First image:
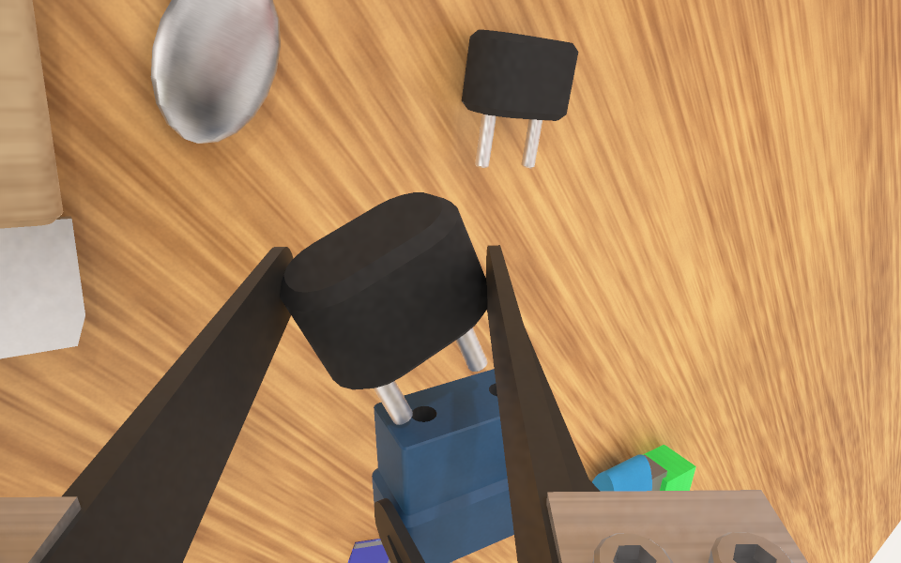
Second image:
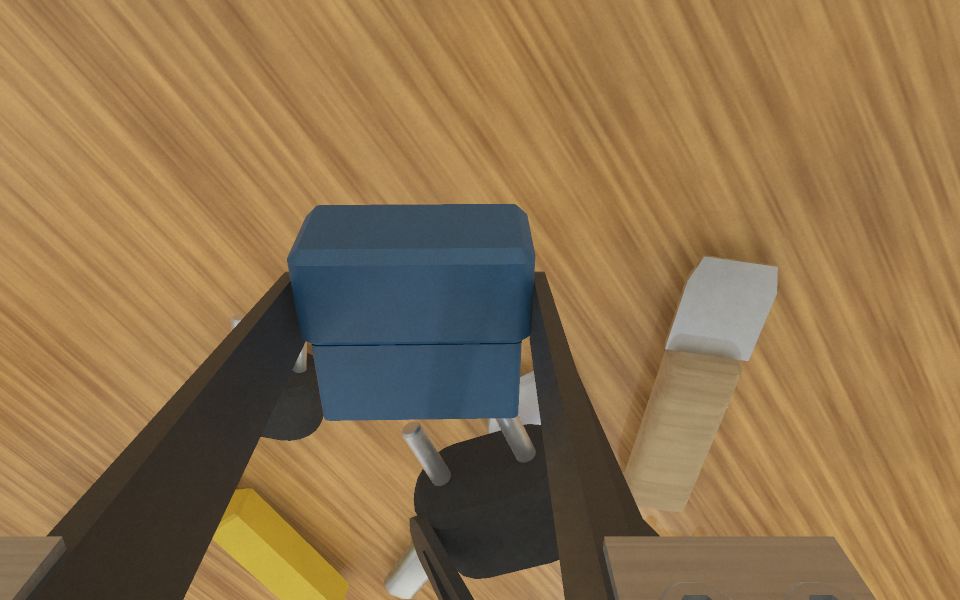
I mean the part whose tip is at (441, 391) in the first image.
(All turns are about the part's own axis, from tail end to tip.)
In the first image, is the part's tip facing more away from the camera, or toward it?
Away
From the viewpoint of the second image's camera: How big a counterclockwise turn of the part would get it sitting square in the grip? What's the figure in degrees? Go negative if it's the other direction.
29
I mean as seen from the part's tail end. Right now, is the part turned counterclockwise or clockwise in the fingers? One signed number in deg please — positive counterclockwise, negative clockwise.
29
